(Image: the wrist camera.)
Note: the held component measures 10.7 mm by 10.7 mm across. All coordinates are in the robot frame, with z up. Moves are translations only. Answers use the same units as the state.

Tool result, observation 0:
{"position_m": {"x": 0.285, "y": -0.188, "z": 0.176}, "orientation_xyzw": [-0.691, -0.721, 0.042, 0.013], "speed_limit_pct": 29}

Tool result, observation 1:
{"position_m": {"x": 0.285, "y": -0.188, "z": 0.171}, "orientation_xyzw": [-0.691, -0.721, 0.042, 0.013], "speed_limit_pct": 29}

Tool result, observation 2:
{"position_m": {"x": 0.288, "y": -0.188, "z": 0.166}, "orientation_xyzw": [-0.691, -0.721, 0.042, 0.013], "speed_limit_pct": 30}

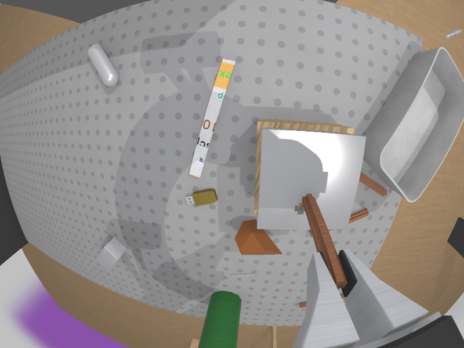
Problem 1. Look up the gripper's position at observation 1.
{"x": 0.285, "y": -0.188, "z": 0.171}

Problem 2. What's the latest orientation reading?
[-0.691, -0.721, 0.042, 0.013]

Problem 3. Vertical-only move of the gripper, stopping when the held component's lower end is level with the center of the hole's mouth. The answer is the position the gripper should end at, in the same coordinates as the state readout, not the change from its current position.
{"x": 0.288, "y": -0.188, "z": 0.165}
